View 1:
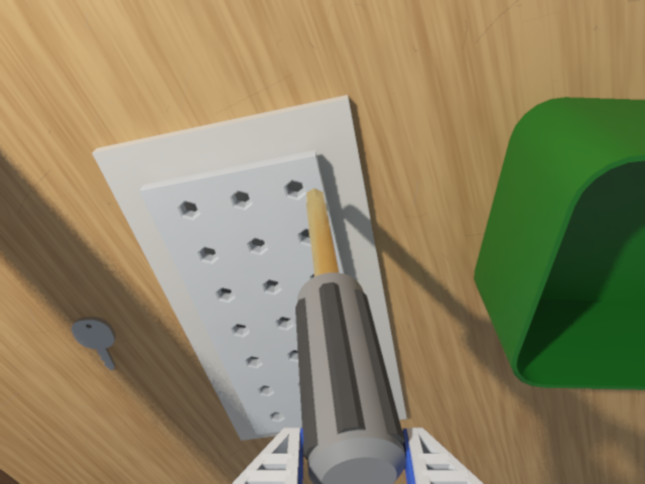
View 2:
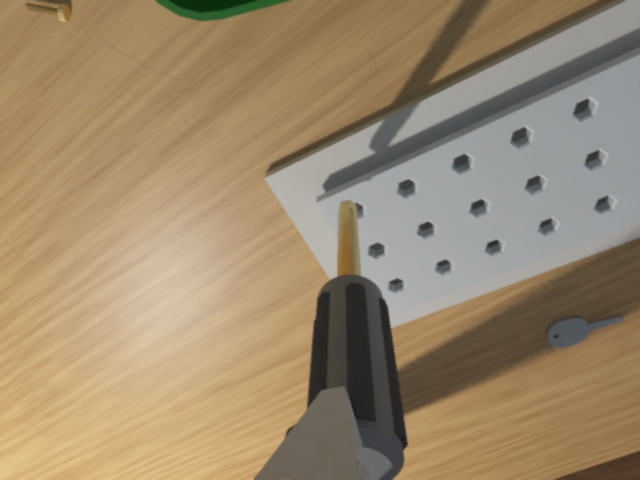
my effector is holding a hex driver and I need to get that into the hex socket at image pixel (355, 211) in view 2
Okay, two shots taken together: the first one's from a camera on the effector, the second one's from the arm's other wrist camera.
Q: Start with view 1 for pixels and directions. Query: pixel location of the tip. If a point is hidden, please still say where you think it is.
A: (314, 196)
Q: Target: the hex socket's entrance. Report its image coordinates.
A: (295, 190)
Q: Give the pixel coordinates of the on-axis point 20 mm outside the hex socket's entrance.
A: (293, 209)
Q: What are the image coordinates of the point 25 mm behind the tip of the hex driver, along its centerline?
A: (318, 221)
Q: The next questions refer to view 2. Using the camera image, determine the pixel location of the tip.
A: (347, 207)
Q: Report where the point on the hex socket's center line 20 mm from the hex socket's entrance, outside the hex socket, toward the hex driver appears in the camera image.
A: (358, 231)
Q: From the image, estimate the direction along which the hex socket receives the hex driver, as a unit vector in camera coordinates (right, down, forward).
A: [0.00, -0.56, 0.83]
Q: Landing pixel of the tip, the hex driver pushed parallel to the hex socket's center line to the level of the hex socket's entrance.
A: (346, 196)
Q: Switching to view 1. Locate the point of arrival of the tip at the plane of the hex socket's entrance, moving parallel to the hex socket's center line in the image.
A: (314, 185)
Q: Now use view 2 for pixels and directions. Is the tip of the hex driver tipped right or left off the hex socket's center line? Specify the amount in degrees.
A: 2° right
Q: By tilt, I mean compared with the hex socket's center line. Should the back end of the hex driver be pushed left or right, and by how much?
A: Right, 2°
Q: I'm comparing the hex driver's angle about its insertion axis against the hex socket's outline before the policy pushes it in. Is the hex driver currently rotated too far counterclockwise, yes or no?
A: No.
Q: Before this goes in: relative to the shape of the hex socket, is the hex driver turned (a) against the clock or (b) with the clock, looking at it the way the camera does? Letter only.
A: b
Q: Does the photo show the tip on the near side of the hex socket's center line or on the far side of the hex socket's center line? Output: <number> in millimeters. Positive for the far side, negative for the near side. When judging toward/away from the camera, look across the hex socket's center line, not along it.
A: -9.9
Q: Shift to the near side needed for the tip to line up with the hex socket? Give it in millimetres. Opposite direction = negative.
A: -9.9
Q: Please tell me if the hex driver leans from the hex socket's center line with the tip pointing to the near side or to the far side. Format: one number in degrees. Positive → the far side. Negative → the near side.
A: 5
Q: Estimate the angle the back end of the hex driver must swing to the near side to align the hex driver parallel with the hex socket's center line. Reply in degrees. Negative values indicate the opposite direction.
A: -5
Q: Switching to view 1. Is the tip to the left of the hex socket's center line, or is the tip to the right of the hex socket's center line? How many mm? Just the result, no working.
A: 10.1 mm right
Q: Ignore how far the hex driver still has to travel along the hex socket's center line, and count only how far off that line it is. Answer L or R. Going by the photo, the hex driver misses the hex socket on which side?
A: R
